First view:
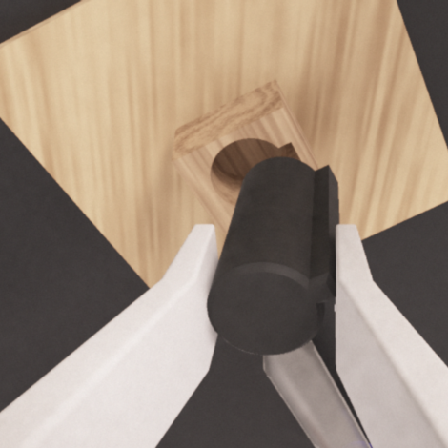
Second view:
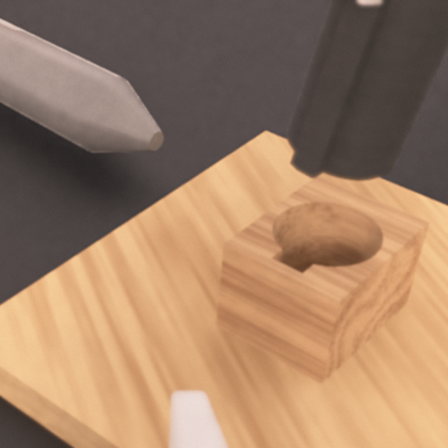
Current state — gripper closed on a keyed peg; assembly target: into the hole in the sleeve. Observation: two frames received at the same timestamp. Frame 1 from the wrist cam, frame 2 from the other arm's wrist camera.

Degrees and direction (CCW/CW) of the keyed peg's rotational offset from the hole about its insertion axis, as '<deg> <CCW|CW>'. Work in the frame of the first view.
1.9 CCW
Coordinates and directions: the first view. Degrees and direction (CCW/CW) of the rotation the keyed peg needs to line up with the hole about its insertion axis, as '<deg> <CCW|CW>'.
1.9 CW
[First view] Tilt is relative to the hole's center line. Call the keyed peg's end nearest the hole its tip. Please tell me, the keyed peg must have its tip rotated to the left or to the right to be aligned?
To the left.
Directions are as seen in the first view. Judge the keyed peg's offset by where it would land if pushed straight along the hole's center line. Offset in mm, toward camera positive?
8 mm
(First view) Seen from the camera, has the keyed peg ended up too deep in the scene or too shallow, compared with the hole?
Too shallow
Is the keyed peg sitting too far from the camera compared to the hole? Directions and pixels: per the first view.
No
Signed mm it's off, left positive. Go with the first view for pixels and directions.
-8 mm
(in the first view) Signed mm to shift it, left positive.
8 mm
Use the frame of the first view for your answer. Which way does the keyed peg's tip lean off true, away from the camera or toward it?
Away
